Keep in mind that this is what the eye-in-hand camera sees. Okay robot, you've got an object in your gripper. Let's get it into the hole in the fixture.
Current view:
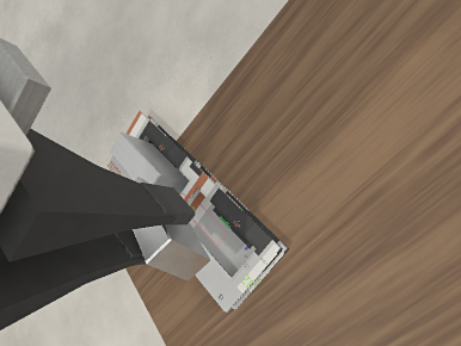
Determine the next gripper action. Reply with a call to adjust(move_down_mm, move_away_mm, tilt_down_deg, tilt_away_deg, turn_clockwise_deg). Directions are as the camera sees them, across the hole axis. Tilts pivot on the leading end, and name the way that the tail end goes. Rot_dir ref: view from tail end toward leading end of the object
adjust(-5.8, -4.2, 18, -4, -4)
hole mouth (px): (212, 230)
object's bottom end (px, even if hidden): (182, 238)
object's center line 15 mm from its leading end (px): (164, 228)
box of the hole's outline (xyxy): [176, 187, 255, 278]
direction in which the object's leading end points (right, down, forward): [0.55, 0.37, 0.75]
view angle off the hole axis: 33.6 deg
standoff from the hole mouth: 23.4 mm
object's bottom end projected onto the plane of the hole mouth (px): (206, 239)
